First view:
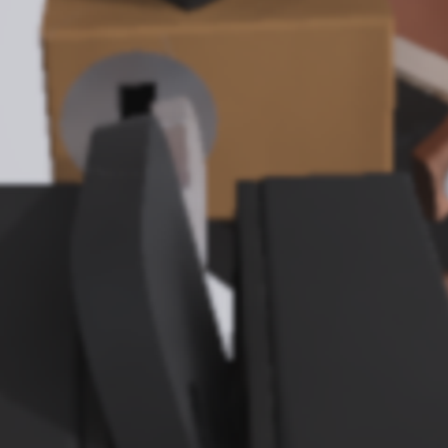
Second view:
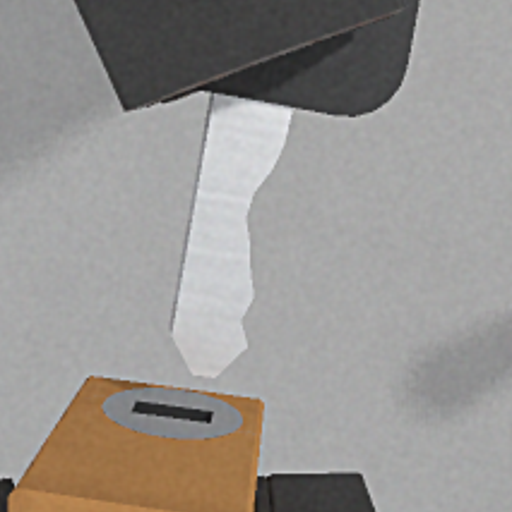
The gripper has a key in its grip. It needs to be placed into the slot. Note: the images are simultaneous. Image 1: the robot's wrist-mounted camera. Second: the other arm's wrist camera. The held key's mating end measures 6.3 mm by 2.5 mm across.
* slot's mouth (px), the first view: (139, 123)
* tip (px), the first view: (179, 123)
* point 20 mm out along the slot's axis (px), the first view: (137, 252)
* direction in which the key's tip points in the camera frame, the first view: [-0.01, -0.35, 0.94]
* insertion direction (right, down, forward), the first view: [-0.04, -0.40, 0.91]
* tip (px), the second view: (201, 371)
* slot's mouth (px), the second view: (172, 412)
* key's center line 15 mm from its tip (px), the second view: (235, 193)
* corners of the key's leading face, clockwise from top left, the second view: (189, 365), (211, 368), (215, 377), (192, 374)
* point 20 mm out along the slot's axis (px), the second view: (197, 185)
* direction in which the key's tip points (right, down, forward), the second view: [-0.16, 0.93, 0.32]
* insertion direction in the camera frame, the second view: [-0.10, 0.93, 0.35]
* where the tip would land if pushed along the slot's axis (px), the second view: (195, 428)
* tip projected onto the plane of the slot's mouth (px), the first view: (178, 94)
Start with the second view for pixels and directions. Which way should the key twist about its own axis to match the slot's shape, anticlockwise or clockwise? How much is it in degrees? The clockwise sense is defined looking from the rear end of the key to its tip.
clockwise, 11.8°
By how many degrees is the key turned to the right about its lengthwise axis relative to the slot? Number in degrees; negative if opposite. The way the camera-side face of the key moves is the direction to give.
11.8
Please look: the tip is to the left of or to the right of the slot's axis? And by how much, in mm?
right, 2.1 mm
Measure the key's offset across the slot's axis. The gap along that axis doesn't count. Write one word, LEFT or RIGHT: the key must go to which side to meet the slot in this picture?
LEFT
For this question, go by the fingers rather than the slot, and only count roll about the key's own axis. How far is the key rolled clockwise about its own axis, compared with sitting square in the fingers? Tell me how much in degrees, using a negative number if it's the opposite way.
-12.8
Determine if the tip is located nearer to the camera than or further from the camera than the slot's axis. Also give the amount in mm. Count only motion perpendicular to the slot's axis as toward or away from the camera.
nearer, 3.3 mm
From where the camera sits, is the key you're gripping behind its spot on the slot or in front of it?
In front
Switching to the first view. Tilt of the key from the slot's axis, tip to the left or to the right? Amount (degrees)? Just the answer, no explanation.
right, 2.1°
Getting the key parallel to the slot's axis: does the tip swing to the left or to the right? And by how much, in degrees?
left, 2.1°
